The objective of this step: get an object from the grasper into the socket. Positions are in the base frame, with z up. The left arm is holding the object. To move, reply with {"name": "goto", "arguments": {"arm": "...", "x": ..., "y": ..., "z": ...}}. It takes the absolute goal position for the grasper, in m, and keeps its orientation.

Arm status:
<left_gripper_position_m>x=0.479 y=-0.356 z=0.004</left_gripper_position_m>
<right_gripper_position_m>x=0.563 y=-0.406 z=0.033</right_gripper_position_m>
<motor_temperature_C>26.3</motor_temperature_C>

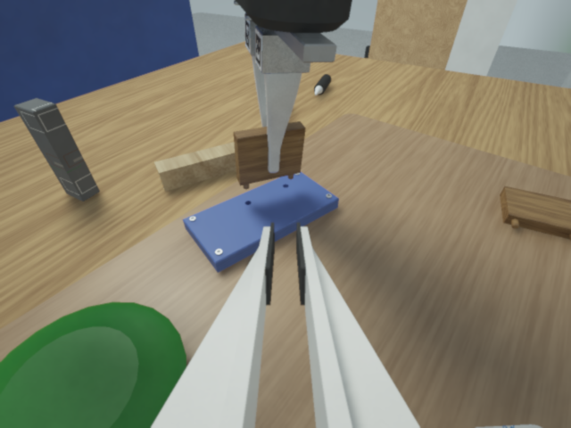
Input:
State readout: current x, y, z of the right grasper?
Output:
x=0.563 y=-0.406 z=0.033
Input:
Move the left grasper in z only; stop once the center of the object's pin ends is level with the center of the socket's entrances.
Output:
{"name": "goto", "arguments": {"arm": "left", "x": 0.479, "y": -0.356, "z": -0.007}}
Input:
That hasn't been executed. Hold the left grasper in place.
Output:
{"name": "goto", "arguments": {"arm": "left", "x": 0.479, "y": -0.356, "z": 0.004}}
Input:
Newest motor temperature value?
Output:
26.3 C
